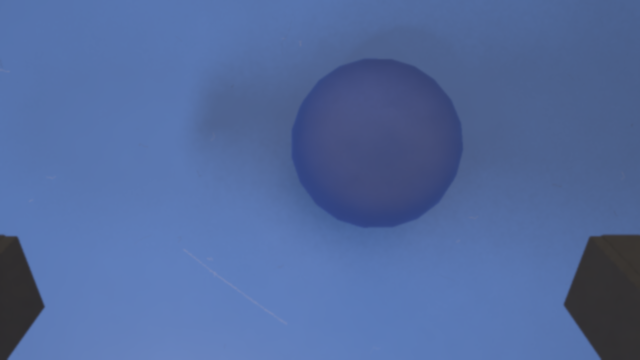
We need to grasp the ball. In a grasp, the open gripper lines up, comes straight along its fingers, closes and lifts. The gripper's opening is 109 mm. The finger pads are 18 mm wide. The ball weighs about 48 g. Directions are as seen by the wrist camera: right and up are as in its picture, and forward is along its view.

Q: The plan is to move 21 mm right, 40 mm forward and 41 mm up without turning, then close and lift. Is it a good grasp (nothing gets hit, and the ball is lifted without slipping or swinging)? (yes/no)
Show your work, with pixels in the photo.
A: Open fingertips: (197, 101) and (567, 104)
Their height above the table: 40 mm
Way in: clear.
The fingers overlap it by 21 mm from their tips.
Width at the pads: 49 mm
Once gripped, the pads press on it about 10° from head-on.
Weight: about 48 g
Center of mass: (374, 144)
The pads can hold that.
Answer: yes
